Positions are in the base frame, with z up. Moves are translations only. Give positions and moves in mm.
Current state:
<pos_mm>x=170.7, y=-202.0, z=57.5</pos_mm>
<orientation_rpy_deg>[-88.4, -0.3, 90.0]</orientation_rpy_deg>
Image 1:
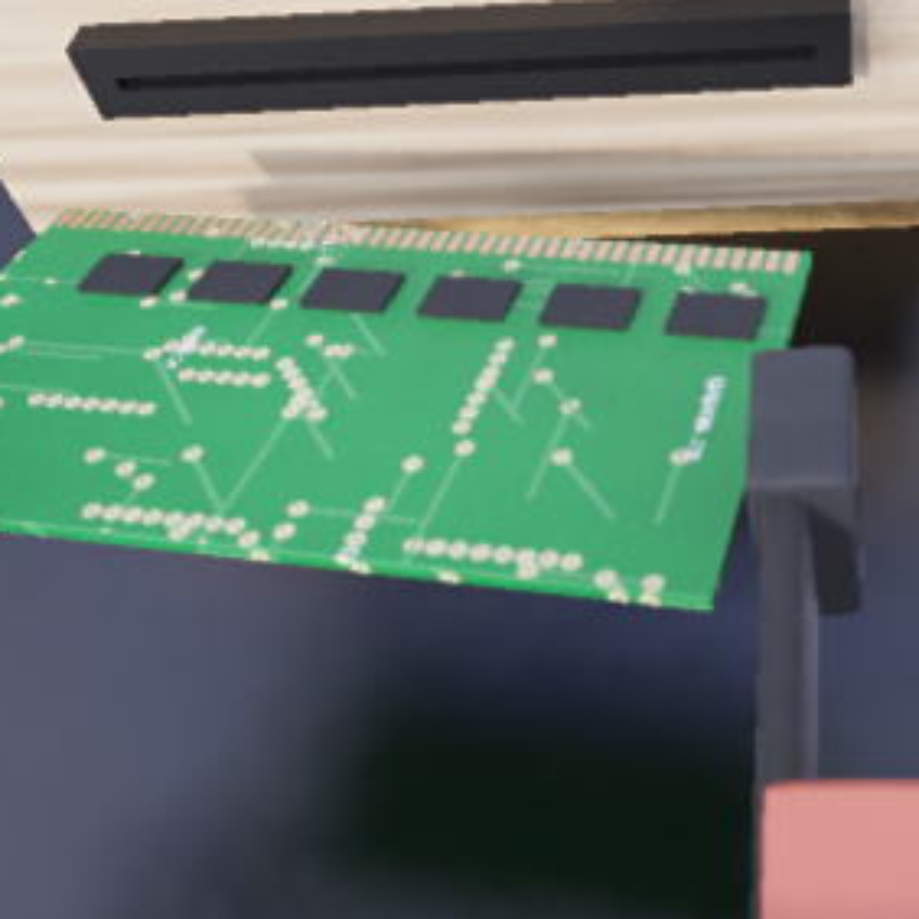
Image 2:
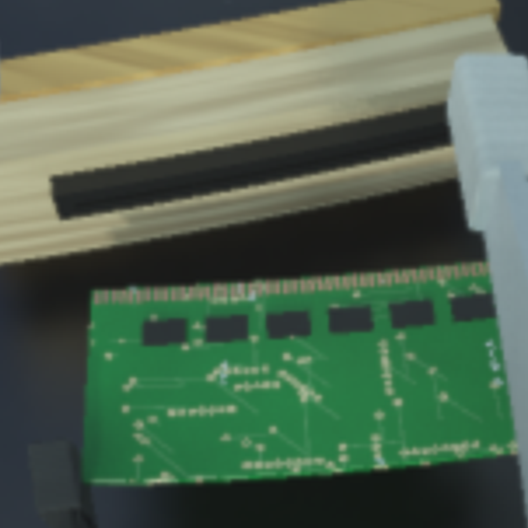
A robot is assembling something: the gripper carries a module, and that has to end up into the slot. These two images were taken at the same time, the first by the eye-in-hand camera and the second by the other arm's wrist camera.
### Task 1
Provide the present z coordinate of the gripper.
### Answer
57.5 mm

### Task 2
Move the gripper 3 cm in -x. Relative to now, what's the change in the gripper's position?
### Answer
x=-30.0, y=0.0, z=0.0
